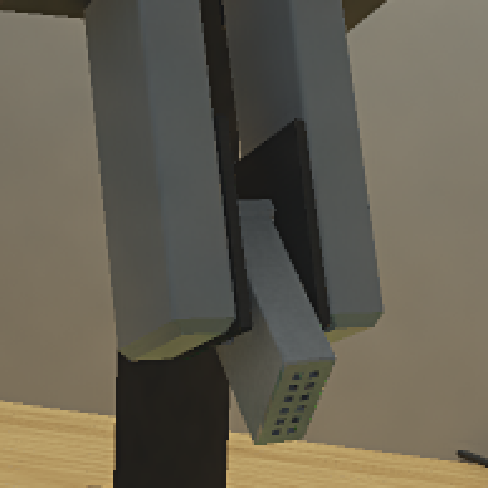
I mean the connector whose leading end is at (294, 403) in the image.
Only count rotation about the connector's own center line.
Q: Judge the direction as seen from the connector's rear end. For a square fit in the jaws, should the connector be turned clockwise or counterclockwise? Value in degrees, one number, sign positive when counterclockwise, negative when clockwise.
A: +5

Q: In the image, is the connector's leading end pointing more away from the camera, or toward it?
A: Toward

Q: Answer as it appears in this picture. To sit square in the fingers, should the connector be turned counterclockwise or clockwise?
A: Clockwise

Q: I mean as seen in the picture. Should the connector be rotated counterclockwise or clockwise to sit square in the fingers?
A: Clockwise
